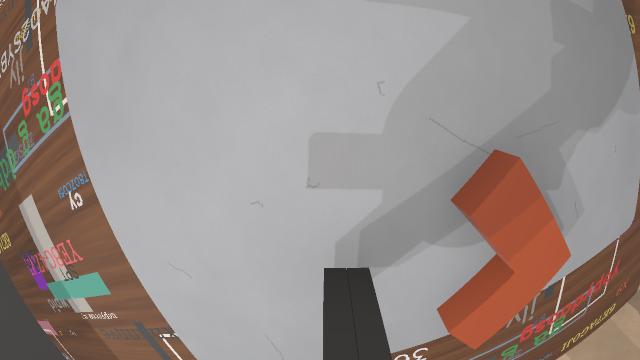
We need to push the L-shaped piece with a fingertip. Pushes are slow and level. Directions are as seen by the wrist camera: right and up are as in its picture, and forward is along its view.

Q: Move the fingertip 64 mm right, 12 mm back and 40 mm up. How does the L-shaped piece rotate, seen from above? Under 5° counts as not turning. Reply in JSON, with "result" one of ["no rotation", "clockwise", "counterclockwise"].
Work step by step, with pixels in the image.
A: The push goes from [345, 284] to [505, 185].
In the image, it goes mostly right.
The center of mass is at [509, 260].
The push's line passes above the center of mass.
Pushing right, above the center of mass, turns it clockwise.
Answer: {"result": "clockwise"}
